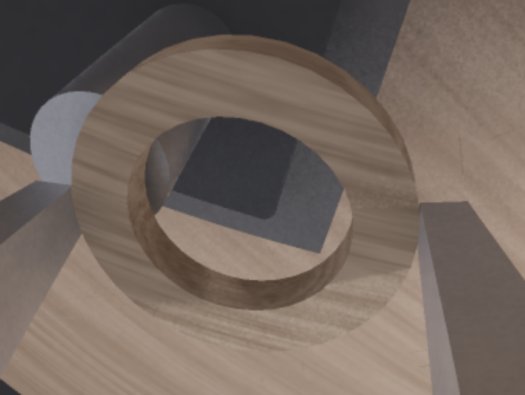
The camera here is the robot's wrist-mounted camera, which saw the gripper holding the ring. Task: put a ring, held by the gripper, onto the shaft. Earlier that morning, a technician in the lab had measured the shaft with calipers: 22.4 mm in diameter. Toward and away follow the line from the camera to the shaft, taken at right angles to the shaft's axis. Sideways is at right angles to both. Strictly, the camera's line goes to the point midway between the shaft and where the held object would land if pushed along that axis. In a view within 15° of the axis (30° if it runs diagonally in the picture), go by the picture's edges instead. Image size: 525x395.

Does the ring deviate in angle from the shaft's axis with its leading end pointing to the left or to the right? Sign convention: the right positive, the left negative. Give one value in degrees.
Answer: 2
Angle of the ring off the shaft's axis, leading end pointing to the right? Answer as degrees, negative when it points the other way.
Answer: 2
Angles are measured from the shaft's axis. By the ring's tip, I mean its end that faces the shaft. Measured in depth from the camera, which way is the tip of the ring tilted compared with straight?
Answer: Away from the camera
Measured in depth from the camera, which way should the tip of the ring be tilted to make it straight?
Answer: Toward the camera
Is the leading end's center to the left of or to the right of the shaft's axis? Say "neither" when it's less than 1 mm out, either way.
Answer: right
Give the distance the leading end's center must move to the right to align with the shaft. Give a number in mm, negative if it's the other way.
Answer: -20.2
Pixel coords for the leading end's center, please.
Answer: (246, 196)
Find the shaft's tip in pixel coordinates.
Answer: (96, 163)
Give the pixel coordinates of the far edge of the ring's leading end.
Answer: (179, 296)
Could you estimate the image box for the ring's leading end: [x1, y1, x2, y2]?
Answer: [92, 35, 415, 320]
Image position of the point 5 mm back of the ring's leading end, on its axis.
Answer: (239, 215)
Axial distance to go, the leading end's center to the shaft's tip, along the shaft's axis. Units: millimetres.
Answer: 1.5 mm
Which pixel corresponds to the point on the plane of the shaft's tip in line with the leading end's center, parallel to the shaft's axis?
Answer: (248, 190)
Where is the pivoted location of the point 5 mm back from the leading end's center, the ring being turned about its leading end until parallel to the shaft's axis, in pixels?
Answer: (239, 217)
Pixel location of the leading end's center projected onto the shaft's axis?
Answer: (92, 168)
